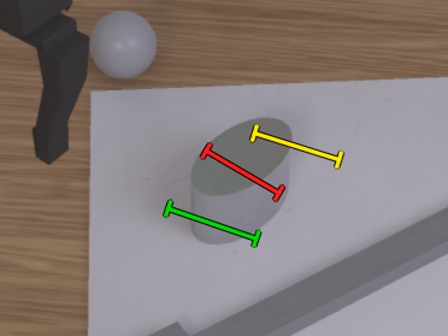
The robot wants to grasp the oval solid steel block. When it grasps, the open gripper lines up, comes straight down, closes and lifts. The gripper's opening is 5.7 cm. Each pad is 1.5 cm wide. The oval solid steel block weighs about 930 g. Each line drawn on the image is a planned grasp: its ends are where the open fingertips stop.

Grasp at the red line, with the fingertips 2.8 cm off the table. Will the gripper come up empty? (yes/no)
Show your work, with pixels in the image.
Open fingertips: (206, 150) and (278, 193)
Way in: clear.
The fingers overlap it by 1.4 cm from their tips.
Width at the pads: 4.4 cm
Once gripped, the pads press on it head-on.
Weight: about 930 g
Center of mass: (241, 180), 0.1 cm horizontally from the middle of where it's gripped
The pads can hold that.
Answer: no
